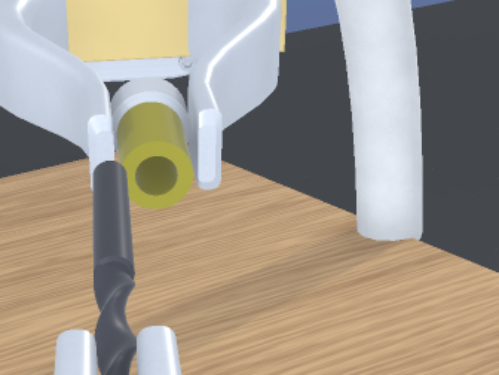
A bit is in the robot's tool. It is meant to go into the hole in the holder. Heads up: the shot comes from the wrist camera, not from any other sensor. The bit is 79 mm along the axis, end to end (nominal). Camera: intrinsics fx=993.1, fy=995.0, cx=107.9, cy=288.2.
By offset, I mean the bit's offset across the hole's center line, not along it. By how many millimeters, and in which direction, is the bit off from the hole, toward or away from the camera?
4 mm toward the camera

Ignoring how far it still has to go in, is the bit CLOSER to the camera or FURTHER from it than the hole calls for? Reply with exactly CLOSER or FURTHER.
CLOSER

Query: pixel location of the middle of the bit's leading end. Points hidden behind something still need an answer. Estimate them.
[109, 175]

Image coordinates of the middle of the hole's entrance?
[156, 175]

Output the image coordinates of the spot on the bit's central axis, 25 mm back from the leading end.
[112, 241]

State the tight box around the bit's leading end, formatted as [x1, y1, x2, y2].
[96, 162, 123, 187]

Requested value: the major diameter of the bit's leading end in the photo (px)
27 px

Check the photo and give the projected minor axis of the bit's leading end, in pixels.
25 px

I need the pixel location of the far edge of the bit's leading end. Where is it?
[111, 187]

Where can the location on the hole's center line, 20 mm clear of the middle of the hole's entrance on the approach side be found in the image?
[163, 225]

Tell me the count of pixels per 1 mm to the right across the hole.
5.4

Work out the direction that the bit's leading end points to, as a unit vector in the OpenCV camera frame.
[-0.02, -0.51, 0.86]

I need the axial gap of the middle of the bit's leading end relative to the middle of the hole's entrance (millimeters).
5 mm

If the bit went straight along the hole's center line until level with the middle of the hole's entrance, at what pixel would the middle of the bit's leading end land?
[109, 163]

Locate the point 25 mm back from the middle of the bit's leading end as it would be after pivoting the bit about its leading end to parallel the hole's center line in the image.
[113, 240]
